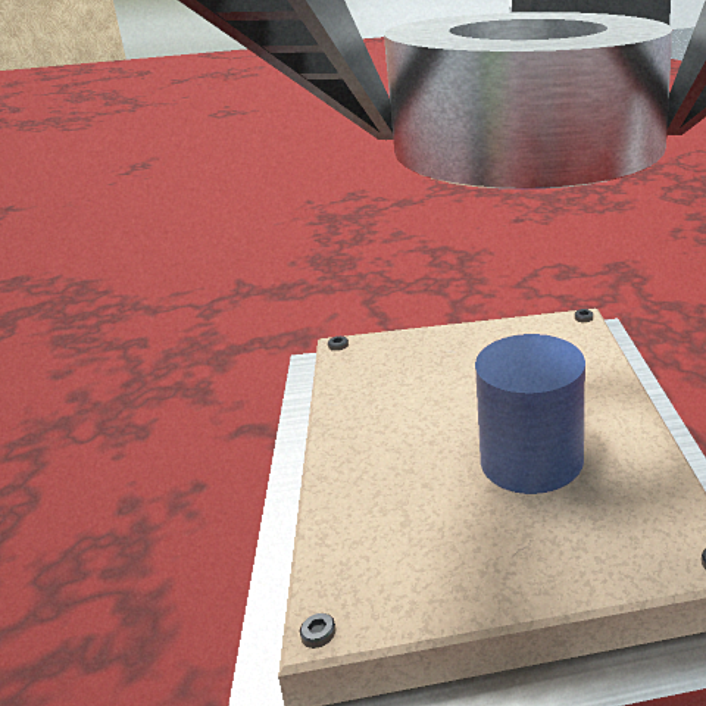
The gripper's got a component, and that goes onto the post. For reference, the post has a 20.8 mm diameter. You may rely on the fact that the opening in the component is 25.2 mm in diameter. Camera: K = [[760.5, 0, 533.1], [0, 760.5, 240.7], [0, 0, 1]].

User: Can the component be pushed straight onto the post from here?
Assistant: Yes. It's lined up and straight, so guide it straight on.
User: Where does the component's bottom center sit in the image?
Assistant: [530, 146]
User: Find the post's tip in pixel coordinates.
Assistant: [530, 361]
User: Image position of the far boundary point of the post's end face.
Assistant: [529, 333]
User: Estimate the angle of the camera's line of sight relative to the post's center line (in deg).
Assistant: 58.0
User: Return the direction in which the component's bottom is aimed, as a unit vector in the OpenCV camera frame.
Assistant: [0.02, 0.92, 0.39]
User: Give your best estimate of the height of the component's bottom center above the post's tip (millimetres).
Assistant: 42
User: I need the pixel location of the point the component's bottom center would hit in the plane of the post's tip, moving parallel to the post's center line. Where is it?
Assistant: [534, 357]
